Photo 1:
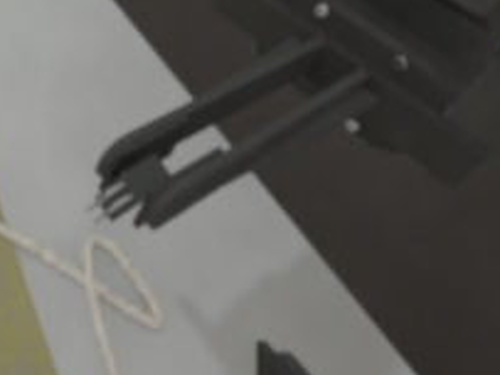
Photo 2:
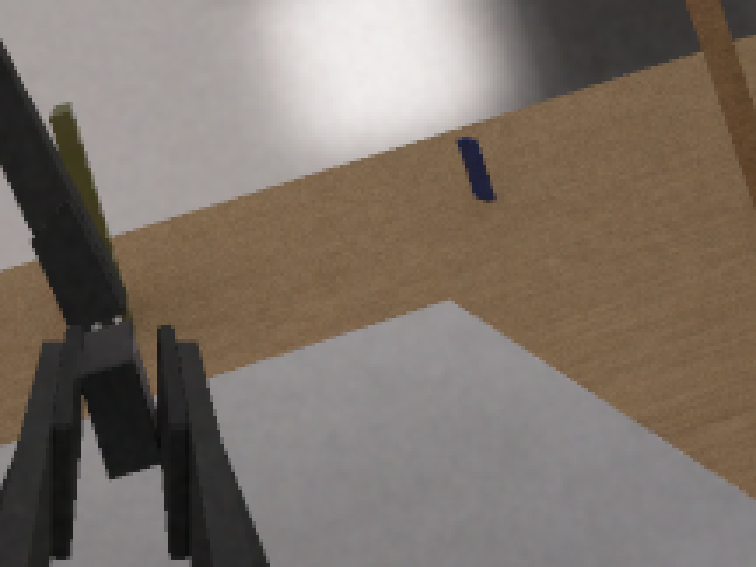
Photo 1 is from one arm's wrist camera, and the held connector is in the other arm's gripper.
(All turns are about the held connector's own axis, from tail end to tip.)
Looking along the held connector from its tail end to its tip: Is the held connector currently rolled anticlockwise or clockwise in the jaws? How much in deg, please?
Anticlockwise, 16 deg

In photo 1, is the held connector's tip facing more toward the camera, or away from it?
Toward
